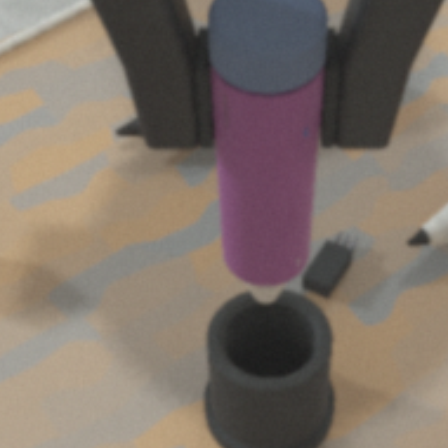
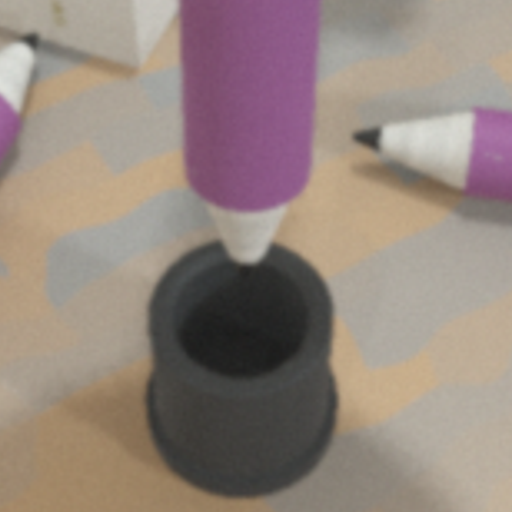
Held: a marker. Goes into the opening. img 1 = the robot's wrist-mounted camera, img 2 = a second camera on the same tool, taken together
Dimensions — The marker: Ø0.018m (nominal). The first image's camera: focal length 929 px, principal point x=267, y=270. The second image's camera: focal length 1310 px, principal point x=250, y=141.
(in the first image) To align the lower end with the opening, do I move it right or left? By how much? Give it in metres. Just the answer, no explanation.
0.0009 m right

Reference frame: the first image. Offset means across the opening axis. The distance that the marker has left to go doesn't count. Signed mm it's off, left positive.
0.9 mm

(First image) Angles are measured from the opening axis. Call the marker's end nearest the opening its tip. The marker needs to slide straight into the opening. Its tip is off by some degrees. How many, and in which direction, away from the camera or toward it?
7 degrees, away from the camera.

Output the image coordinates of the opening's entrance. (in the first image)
x=269, y=336

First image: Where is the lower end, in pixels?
x=265, y=305

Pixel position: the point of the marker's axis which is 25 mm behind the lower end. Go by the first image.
x=266, y=243

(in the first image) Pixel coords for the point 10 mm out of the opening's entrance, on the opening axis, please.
x=269, y=310

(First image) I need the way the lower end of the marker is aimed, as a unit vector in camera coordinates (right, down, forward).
[-0.01, 0.53, 0.85]

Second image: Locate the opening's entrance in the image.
x=241, y=312

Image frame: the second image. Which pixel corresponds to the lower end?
x=246, y=274

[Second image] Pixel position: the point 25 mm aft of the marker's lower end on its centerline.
x=247, y=156

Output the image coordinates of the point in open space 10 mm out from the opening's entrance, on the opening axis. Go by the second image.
x=240, y=277

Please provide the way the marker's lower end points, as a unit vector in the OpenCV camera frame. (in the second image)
[-0.01, 0.73, 0.68]

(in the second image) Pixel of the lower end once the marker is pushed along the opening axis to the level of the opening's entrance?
x=246, y=314

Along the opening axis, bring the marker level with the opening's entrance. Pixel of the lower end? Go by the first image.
x=265, y=334
